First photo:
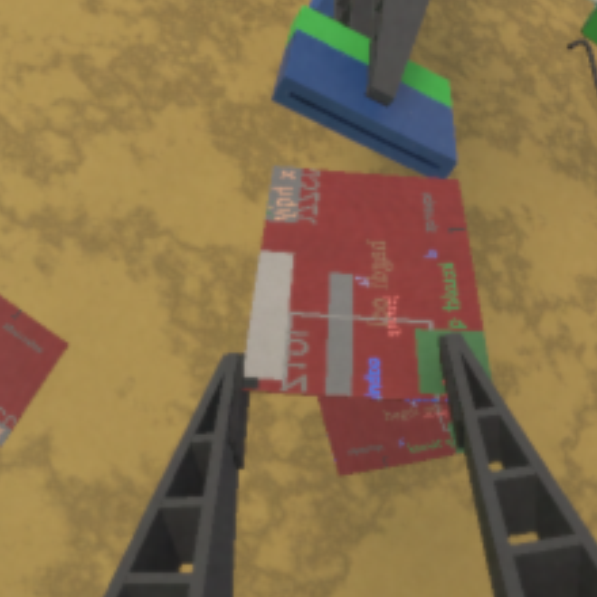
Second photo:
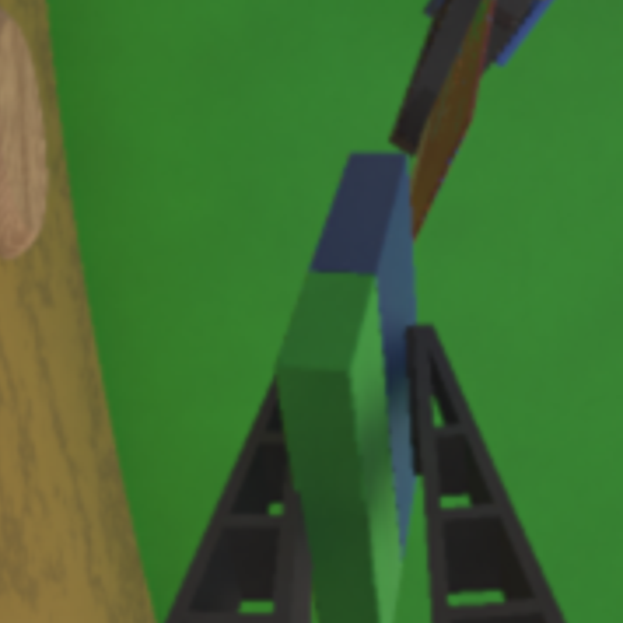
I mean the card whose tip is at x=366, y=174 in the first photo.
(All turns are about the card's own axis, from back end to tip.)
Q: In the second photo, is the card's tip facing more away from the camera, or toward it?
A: Toward
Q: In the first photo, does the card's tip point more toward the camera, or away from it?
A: Away
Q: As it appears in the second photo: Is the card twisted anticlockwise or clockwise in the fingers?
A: Anticlockwise
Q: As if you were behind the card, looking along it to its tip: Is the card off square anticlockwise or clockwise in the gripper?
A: Clockwise
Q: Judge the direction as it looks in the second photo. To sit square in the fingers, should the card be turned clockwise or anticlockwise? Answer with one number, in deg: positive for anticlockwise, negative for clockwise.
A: -10
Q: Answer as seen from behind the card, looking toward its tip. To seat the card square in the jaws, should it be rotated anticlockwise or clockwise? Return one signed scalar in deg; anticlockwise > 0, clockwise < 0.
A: +10
